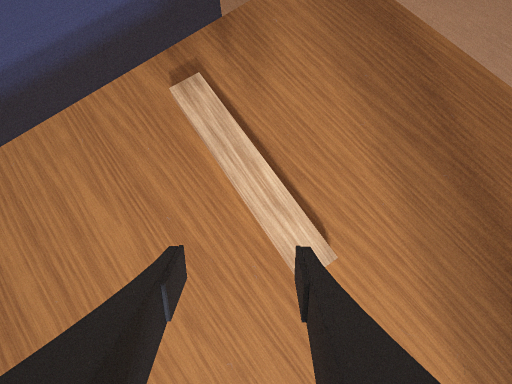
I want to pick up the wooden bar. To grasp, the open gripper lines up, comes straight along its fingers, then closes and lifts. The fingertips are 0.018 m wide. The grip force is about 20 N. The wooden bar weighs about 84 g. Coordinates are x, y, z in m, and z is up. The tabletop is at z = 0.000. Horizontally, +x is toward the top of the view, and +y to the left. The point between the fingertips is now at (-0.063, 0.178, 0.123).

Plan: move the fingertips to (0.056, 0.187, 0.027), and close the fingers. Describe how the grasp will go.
The fingers miss it, and close on air.
